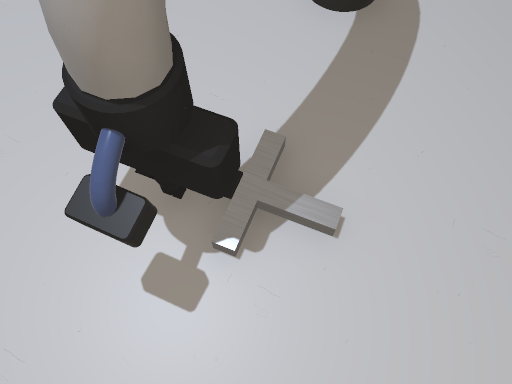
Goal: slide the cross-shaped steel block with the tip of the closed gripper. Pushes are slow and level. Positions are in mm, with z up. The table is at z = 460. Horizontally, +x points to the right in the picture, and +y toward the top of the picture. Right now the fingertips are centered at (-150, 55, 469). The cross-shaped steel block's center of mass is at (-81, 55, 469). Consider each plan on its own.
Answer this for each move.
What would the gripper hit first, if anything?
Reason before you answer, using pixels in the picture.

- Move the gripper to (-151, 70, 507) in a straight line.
Path of the gripper's tip: (174, 190) to (166, 154)
Height above the table: 9 mm to 47 mm
Nothing is in the way.
Answer: Nothing

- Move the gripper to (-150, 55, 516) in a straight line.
Path of the gripper's tip: (174, 190) to (164, 165)
Height above the table: 9 mm to 56 mm
Nothing is in the way.
Answer: Nothing

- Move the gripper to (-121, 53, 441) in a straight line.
Path of the gripper's tip: (174, 190) to (209, 204)
Height above the table: 9 mm to -19 mm
After 13 mm, a finger hits the table at (187, 189).
Answer: The table
